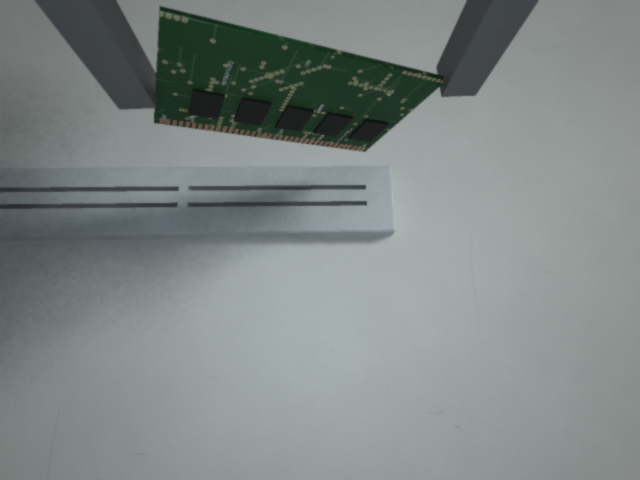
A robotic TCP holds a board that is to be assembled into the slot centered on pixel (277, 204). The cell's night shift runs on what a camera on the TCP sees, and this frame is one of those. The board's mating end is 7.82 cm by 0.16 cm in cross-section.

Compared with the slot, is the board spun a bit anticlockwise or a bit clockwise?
anticlockwise
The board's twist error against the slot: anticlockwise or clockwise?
The twist error is anticlockwise.
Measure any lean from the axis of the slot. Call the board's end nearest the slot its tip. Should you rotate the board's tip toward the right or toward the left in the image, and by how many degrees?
Toward the right, 21°
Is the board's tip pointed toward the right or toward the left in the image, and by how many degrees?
Toward the left, 21°
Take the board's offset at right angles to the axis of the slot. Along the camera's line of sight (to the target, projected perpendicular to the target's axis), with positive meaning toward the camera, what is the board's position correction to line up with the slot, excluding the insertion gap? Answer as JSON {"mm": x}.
{"mm": 13.7}
